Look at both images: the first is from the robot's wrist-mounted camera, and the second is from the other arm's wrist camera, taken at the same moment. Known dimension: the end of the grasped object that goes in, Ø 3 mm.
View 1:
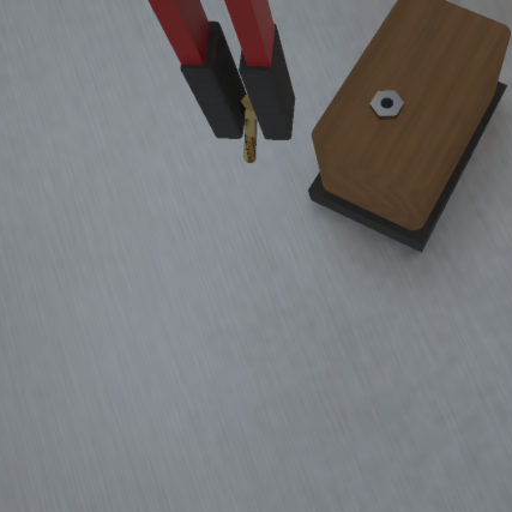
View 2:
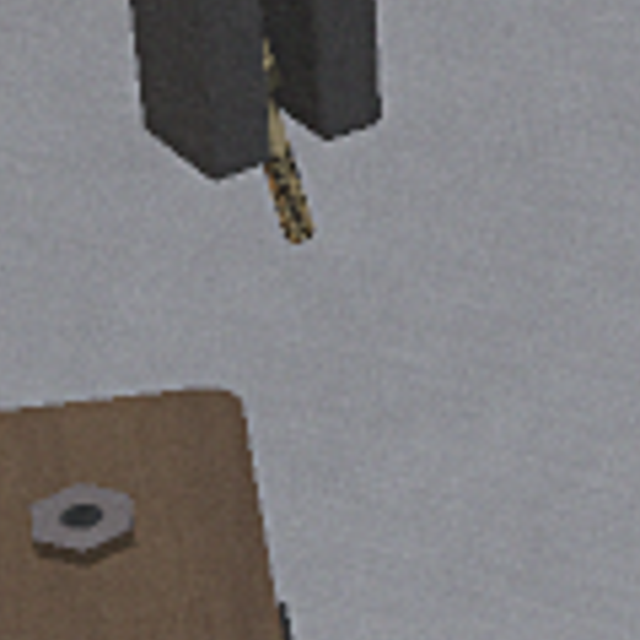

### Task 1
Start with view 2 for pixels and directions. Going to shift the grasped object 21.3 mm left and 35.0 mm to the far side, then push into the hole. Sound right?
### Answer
No. That move goes the wrong way. Swing the grasped object's back end 10° right and 12° to the far side, pivoting on its leading end. Shift the grasped object 21.3 mm left and 35.0 mm to the near side. Then guide it straight in.
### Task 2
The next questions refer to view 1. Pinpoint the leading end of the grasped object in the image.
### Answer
(249, 158)
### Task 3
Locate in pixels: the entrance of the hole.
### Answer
(386, 103)
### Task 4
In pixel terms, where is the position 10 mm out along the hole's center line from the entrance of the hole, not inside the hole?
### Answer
(386, 78)
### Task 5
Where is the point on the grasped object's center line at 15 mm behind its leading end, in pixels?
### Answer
(251, 120)
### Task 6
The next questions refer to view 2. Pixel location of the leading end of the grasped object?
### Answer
(299, 233)
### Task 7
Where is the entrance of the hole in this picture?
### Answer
(81, 516)
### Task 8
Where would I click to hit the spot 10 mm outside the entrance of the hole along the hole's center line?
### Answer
(67, 414)
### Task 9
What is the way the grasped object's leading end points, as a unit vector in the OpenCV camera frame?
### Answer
[0.18, 0.65, 0.73]
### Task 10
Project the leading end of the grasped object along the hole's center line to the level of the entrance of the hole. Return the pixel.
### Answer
(302, 272)
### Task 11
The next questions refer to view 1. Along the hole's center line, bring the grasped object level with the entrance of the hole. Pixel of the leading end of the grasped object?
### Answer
(253, 167)
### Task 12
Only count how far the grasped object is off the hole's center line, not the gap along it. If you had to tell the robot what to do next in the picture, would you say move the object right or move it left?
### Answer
I'd say move it right.
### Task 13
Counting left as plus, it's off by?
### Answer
39.0 mm
